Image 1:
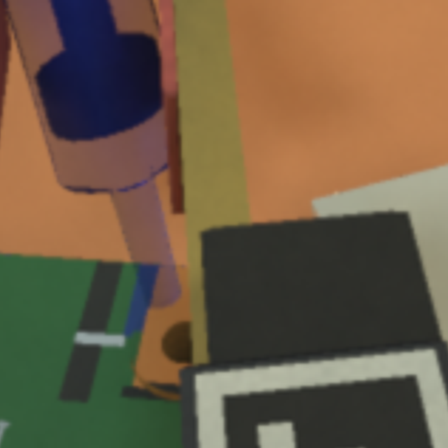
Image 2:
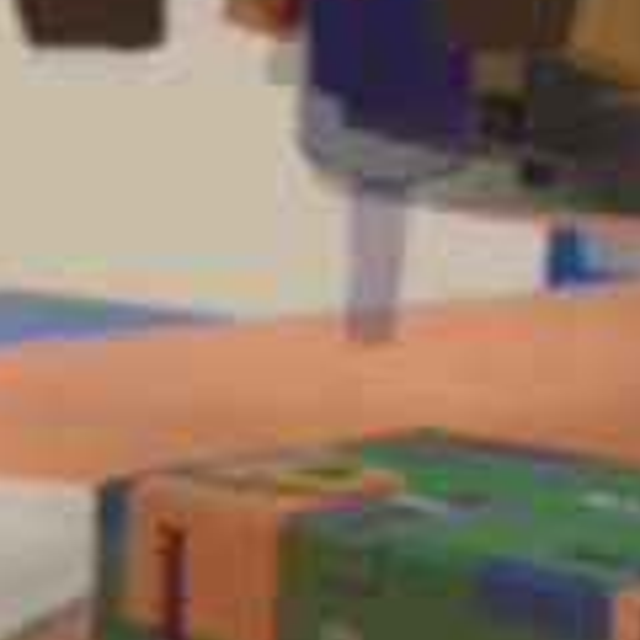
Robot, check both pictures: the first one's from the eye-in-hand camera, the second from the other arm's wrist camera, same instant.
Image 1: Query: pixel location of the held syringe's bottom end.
(163, 296)

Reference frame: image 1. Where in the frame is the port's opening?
(185, 342)

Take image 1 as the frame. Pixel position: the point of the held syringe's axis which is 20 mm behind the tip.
(119, 141)

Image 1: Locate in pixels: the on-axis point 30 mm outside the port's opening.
(173, 162)

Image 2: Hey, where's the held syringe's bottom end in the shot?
(370, 337)

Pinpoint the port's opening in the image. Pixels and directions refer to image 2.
(328, 472)

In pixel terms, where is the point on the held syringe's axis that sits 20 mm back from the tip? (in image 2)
(385, 128)

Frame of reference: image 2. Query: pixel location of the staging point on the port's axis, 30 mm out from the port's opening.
(340, 136)

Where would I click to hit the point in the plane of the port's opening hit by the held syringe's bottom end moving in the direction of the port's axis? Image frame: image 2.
(364, 471)

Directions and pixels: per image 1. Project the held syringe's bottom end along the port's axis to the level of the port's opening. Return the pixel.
(168, 365)

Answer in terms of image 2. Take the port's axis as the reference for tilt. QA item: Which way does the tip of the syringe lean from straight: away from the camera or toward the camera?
The tip leans 20.1° away from the camera.

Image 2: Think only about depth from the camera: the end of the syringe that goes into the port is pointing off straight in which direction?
Away from the camera

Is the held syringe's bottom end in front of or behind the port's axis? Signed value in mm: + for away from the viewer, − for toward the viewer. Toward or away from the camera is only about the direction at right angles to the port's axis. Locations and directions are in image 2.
1.6

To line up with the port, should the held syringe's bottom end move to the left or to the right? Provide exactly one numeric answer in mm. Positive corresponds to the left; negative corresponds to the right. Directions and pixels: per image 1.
-2.2

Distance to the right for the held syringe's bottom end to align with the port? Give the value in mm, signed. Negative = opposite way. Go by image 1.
2.2
